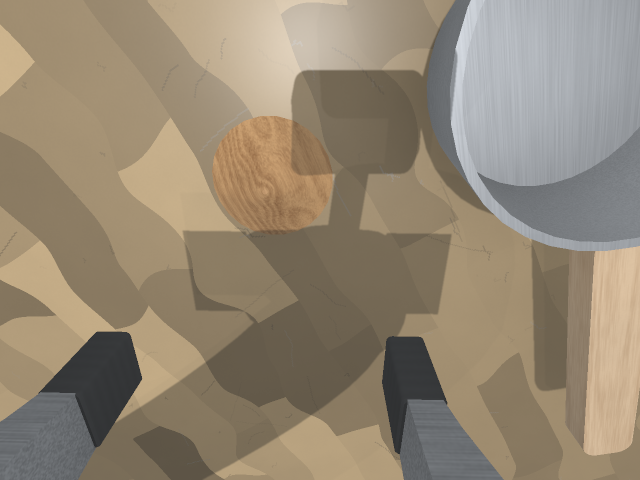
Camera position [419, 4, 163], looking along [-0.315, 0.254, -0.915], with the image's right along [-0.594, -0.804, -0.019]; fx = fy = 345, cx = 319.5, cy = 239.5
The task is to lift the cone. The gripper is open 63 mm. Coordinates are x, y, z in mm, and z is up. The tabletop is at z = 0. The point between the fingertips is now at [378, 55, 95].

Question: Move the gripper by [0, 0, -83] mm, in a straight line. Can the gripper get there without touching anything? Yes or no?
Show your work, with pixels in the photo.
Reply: Path of the gripper's tip: [260, 358] to [291, 233]
Height above the table: 95 mm to 12 mm
Nothing is in the way.
Answer: Yes

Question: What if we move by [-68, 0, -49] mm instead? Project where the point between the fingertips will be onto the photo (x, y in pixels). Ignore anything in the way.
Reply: [377, 375]

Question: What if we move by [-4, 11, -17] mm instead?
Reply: [249, 342]

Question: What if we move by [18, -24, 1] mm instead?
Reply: [289, 261]

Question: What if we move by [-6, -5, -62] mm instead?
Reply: [304, 256]

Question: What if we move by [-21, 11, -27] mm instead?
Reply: [287, 355]

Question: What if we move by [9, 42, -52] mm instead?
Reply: [190, 301]

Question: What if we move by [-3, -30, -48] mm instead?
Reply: [351, 233]
